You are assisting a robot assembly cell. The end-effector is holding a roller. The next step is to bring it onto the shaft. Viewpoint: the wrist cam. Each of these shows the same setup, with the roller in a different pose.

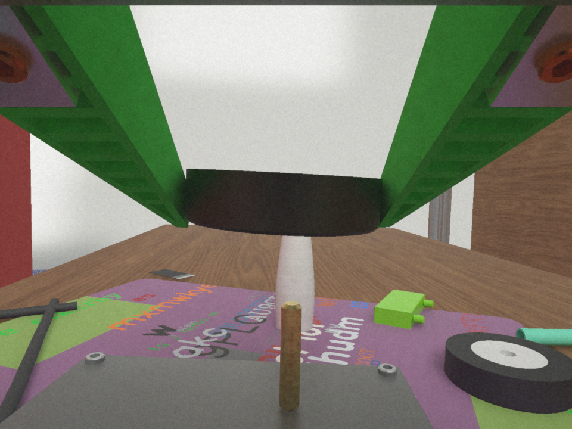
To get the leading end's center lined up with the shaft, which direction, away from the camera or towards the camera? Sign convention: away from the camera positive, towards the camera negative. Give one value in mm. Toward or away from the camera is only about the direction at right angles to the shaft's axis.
+7.2
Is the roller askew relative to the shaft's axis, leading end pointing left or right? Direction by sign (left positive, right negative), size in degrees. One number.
+2
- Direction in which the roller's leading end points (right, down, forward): [-0.05, 0.99, 0.09]

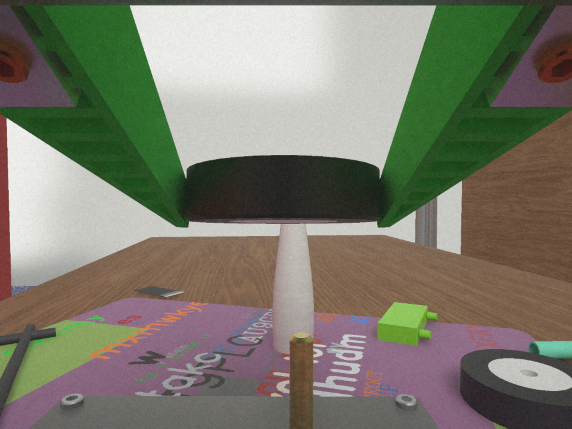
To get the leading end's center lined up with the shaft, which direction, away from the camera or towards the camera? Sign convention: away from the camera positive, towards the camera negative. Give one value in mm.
-7.8
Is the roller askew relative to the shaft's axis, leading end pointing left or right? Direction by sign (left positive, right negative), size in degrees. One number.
0
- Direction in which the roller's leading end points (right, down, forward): [0.00, 1.00, -0.05]

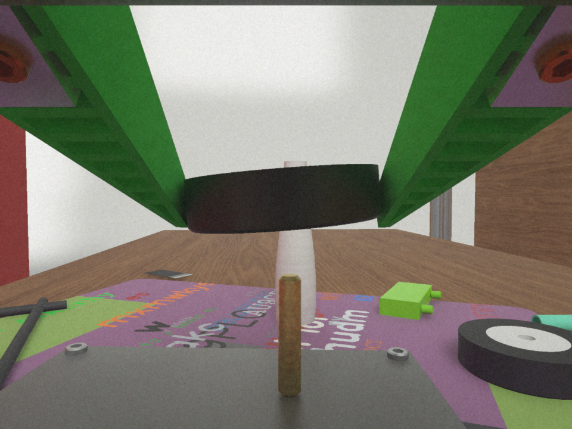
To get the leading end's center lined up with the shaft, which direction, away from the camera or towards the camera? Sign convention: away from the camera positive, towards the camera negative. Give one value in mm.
-4.0
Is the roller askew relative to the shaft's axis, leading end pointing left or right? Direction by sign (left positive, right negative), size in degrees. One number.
-4
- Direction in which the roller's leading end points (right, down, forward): [0.08, 1.00, 0.05]

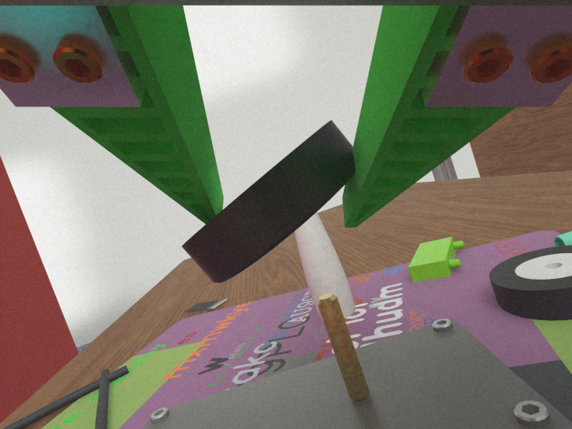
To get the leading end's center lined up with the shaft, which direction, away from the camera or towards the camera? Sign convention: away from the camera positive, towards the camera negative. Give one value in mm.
+4.4
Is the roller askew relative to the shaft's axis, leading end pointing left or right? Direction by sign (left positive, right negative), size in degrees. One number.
-21
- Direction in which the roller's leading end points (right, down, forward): [0.64, 0.76, 0.09]

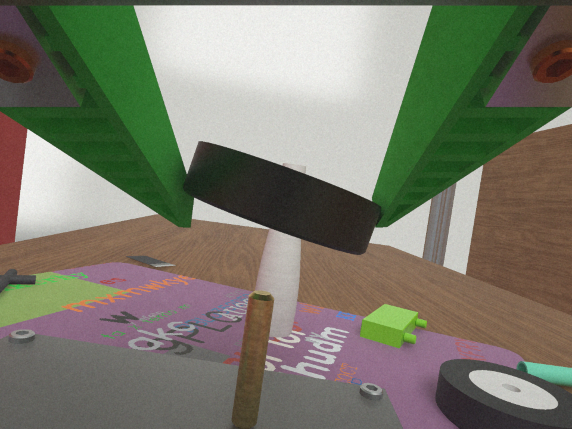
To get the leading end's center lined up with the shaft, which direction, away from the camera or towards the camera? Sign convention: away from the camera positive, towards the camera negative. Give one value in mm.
-15.6
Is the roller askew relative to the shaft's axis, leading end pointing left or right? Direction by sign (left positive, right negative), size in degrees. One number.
+12
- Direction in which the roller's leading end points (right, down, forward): [-0.34, 0.94, 0.04]
